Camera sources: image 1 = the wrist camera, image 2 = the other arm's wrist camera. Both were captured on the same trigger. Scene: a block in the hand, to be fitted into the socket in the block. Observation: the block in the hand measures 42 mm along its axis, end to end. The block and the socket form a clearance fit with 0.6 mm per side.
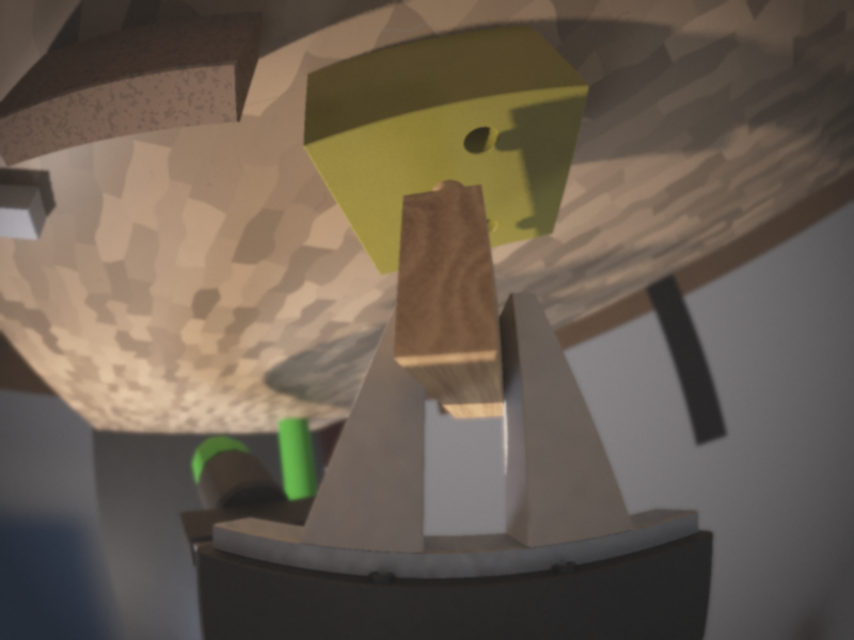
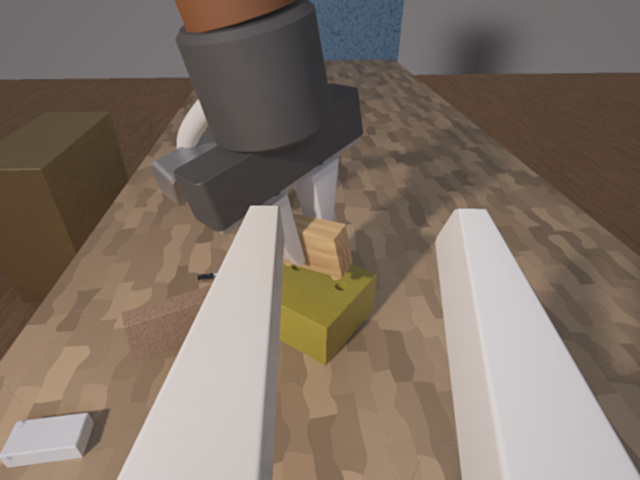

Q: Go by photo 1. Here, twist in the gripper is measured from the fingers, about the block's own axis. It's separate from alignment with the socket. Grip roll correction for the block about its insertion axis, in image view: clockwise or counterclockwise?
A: clockwise

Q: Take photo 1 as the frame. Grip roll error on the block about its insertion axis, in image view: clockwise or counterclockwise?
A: counterclockwise

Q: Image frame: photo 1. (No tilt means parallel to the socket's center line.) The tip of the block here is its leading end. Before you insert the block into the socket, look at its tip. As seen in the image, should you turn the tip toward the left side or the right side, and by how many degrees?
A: The left side, 10 degrees

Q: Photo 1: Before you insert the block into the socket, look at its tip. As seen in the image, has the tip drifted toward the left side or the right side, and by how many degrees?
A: The right side, 10 degrees

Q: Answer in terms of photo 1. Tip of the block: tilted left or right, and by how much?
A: Right by 10°

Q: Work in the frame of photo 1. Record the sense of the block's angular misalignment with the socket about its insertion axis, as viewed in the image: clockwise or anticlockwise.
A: anticlockwise

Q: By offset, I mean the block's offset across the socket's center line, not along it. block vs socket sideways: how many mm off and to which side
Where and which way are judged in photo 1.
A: 10 mm, left

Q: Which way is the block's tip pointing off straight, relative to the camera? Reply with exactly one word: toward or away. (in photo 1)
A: away

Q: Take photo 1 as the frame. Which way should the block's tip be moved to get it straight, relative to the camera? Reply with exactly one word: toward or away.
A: toward
